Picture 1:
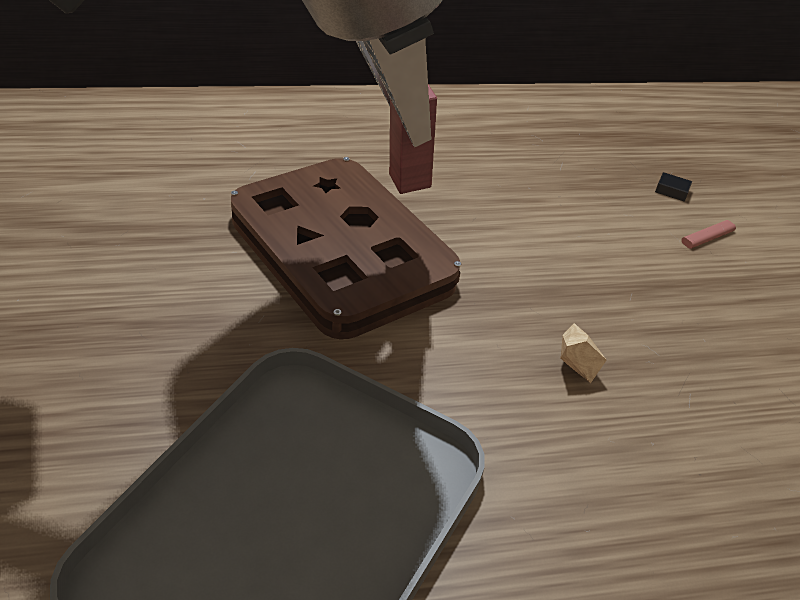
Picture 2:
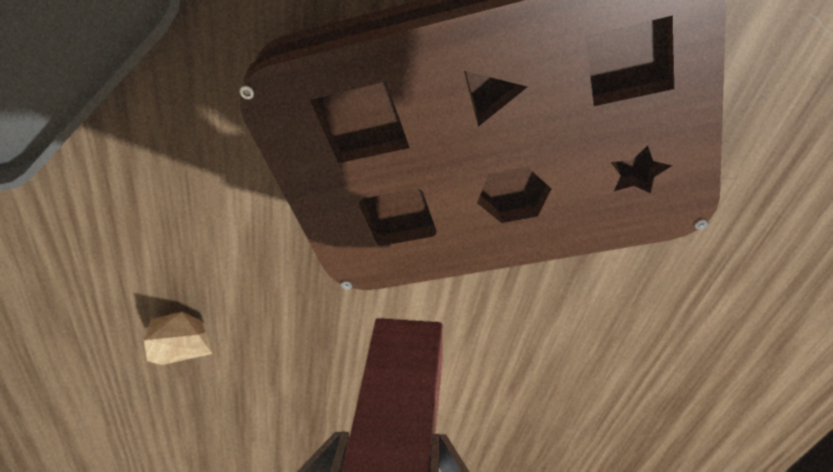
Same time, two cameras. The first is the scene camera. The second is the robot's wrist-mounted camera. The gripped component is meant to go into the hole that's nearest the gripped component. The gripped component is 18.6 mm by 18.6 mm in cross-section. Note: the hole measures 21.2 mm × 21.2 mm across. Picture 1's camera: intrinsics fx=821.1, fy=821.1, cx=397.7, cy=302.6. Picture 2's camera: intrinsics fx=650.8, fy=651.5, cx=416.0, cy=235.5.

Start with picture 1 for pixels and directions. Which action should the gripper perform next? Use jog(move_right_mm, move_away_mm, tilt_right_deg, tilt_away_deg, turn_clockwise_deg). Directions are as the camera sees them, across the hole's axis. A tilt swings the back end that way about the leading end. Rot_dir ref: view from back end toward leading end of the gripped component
jog(-4.4, -8.0, 3, 5, -15)
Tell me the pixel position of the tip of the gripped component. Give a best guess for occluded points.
(410, 181)
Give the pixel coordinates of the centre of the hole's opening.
(394, 252)
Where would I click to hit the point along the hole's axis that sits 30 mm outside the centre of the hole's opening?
(398, 210)
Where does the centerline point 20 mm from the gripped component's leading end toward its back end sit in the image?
(411, 151)
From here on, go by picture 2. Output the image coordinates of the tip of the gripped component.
(409, 341)
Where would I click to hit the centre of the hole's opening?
(398, 218)
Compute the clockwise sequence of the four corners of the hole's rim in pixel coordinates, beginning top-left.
(356, 199), (421, 186), (438, 235), (377, 246)
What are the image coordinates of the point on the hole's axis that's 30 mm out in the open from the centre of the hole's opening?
(392, 286)
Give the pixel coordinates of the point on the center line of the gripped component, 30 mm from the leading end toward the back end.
(395, 432)
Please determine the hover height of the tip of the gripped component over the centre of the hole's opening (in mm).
44 mm
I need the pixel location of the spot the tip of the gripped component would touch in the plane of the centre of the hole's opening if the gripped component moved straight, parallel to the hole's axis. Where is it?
(416, 234)
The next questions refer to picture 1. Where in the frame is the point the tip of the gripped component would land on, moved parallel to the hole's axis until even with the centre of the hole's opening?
(403, 244)
